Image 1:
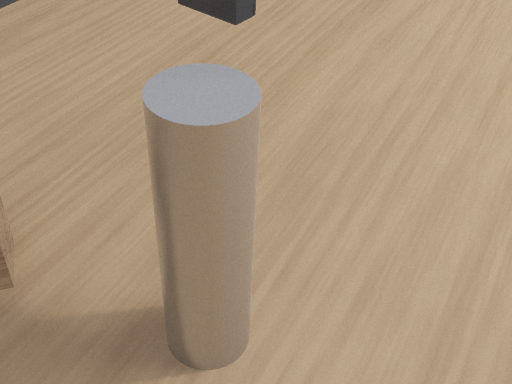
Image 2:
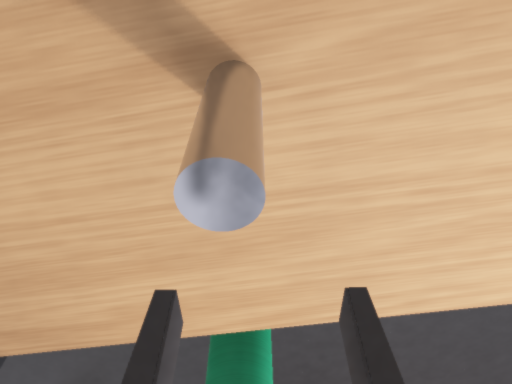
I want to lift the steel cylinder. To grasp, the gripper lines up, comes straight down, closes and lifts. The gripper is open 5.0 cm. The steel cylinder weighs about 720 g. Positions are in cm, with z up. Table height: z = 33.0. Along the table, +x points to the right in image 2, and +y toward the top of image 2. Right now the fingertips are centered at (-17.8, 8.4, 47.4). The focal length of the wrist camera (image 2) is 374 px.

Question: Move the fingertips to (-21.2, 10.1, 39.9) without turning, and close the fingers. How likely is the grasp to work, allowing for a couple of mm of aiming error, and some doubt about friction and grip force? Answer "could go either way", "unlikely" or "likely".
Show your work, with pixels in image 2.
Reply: Open fingertips: (127, 143) and (239, 142)
Their height above the table: 6.9 cm
Way in: a finger hits the steel cylinder at (236, 177).
Answer: unlikely
